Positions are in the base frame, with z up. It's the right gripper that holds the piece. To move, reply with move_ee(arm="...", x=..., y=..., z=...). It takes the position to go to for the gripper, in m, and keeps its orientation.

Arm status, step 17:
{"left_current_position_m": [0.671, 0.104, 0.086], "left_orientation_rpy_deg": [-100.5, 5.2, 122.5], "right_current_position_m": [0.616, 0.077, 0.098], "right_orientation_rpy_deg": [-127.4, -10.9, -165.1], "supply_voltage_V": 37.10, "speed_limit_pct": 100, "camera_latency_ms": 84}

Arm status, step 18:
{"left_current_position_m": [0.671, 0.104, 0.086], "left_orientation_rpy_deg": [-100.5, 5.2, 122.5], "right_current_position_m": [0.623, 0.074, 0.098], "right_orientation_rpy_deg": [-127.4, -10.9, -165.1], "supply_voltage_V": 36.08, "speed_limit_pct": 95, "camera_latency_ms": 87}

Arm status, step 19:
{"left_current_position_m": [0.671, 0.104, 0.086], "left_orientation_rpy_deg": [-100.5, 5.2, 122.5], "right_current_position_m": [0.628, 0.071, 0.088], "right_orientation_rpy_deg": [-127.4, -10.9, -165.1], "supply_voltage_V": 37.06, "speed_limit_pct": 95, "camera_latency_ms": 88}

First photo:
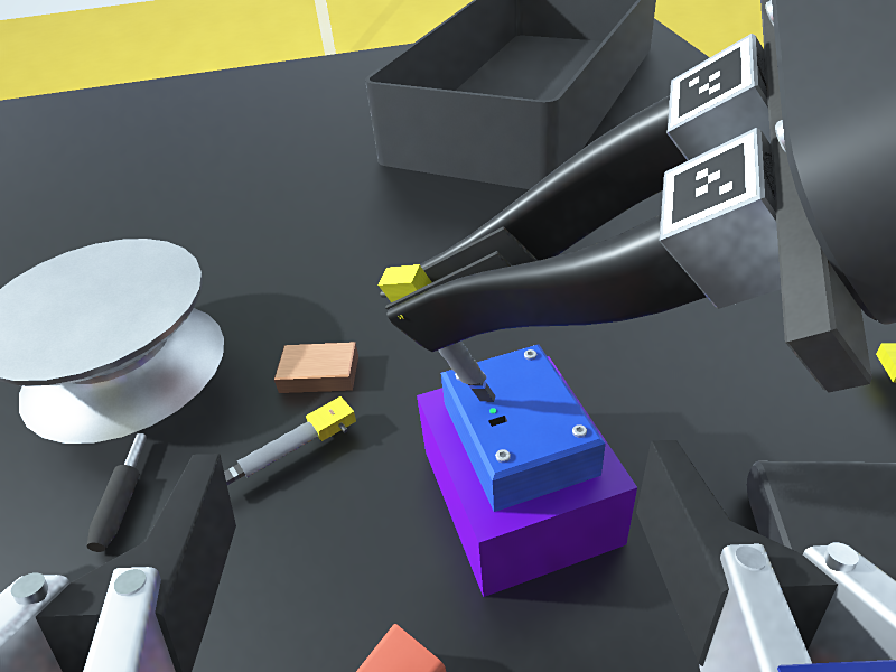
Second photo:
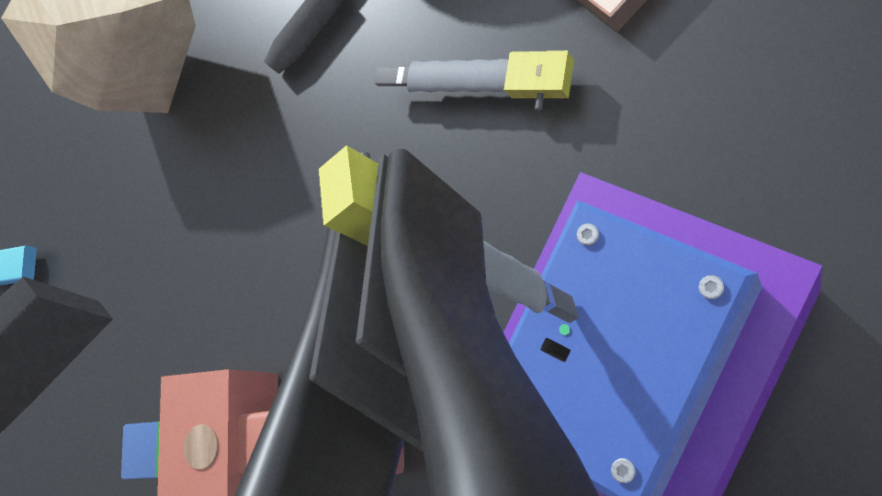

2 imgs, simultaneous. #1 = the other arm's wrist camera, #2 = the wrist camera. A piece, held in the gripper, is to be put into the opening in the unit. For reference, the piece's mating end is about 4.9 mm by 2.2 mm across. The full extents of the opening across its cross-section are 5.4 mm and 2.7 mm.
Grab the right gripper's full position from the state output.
[0.628, 0.071, 0.088]
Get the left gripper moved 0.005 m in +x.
move_ee(arm="left", x=0.676, y=0.104, z=0.086)
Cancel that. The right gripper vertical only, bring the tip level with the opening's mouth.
move_ee(arm="right", x=0.628, y=0.071, z=0.086)
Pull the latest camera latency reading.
88 ms
